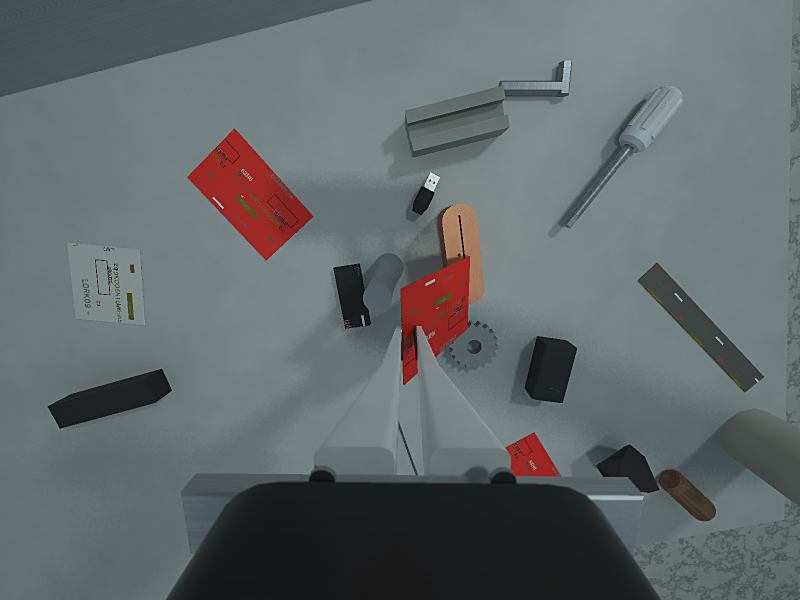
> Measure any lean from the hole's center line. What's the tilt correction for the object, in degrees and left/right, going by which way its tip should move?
32.1° left
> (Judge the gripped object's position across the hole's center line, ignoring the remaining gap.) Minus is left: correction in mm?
-3.3 mm
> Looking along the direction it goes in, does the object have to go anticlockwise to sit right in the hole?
Yes
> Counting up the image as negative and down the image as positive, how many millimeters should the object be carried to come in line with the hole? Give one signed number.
-27.3 mm
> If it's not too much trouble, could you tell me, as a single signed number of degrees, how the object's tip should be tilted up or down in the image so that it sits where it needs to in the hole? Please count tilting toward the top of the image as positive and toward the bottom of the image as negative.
-5.7°
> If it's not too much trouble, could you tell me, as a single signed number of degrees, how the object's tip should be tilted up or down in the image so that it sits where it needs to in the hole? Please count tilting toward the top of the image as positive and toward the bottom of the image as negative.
-5.7°
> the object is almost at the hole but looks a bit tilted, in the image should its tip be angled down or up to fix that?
its tip should be angled down.
